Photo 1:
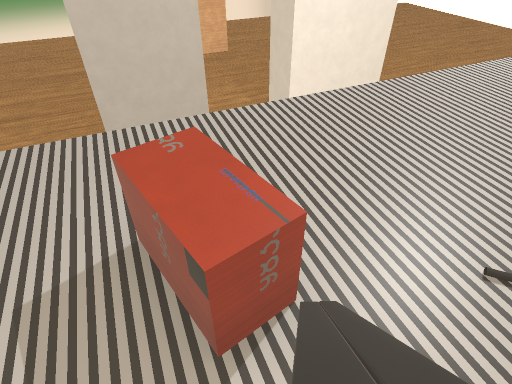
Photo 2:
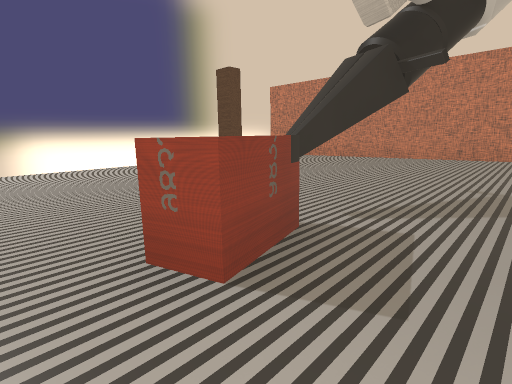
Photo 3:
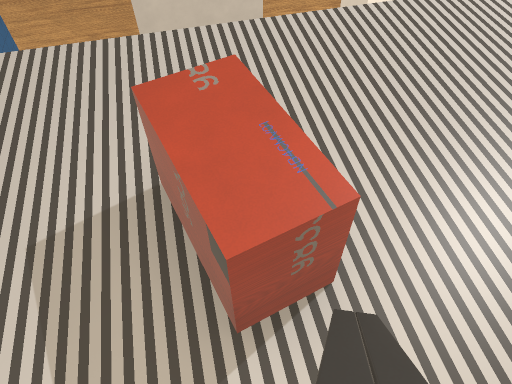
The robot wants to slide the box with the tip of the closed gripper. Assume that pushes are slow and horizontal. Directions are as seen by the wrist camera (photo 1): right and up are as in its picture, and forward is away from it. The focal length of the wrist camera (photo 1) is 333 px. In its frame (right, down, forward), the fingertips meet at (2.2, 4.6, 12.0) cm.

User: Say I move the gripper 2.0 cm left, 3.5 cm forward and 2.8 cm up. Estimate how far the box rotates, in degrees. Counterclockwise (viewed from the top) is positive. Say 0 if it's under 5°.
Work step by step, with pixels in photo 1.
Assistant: The push goes from (317, 320) to (260, 230).
In photo 1, it goes mostly up.
The center of mass is at (205, 228). Projected to the push's height, it's at (201, 205).
The push's line passes right of the center of mass.
Pushing up, right of the center of mass, turns it counterclockwise.
Answer: 8

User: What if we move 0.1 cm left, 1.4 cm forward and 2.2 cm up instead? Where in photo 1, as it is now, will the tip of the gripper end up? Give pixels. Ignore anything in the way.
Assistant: (309, 253)

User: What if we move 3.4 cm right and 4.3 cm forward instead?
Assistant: (371, 286)
